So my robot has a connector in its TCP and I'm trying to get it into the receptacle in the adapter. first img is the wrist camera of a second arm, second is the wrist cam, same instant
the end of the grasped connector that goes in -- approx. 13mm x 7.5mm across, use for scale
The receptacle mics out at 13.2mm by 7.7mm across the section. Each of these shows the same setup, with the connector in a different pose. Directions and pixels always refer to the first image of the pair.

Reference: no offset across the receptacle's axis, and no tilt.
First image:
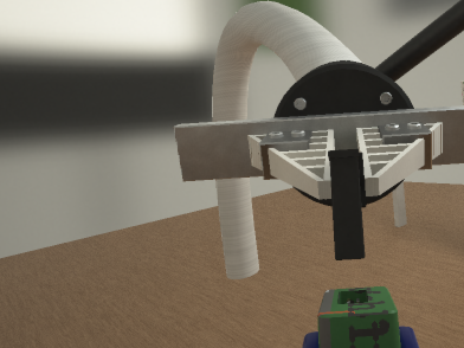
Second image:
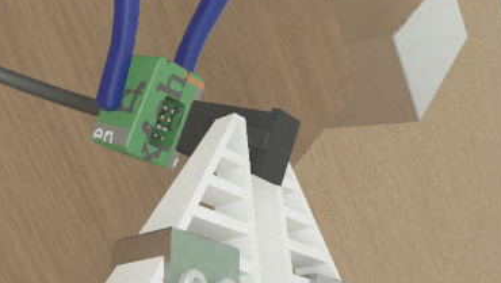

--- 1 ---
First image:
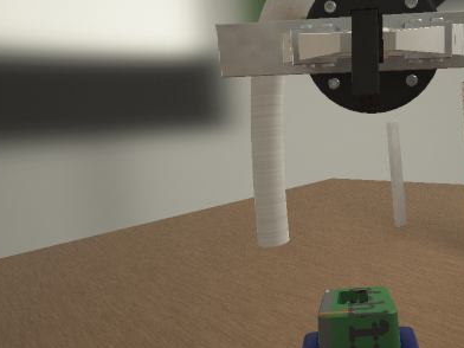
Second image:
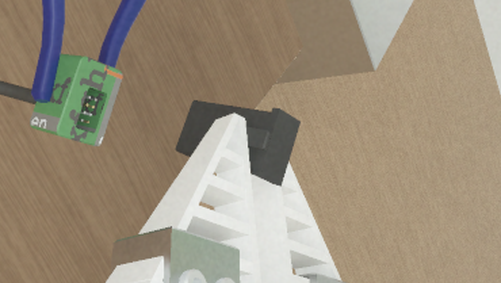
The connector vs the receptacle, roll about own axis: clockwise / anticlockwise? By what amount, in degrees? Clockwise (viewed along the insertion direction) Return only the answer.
5.0 degrees clockwise
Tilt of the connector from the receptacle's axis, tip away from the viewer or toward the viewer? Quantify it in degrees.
0.3 degrees toward
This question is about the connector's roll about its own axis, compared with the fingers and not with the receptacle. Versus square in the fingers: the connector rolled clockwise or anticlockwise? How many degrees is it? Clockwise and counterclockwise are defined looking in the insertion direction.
0.0 degrees
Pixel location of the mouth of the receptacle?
(352, 296)
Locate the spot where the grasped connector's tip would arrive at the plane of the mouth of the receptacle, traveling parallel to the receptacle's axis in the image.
(381, 294)

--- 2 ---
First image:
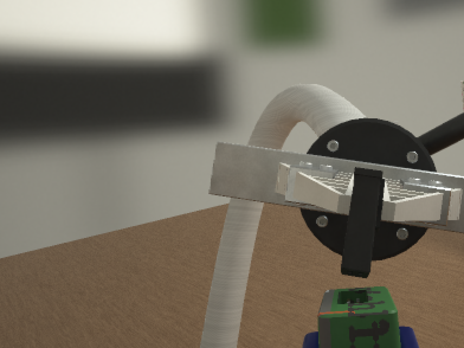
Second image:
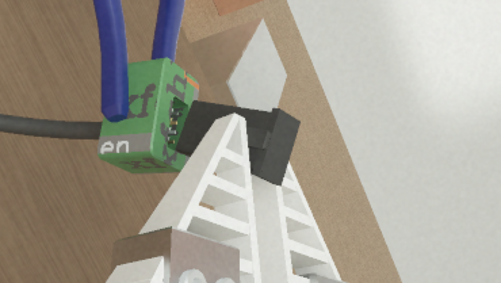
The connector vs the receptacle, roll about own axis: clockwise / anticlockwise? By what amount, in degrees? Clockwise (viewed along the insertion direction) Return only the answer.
0.0 degrees
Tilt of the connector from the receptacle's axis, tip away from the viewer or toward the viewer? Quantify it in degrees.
16.5 degrees toward
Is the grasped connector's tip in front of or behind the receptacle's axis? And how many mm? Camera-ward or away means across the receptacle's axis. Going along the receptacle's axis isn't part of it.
2 mm behind
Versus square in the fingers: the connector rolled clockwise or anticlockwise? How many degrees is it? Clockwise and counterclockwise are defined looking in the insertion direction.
0.0 degrees
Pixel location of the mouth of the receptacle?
(352, 296)
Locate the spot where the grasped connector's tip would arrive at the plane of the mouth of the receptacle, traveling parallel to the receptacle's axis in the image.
(356, 294)
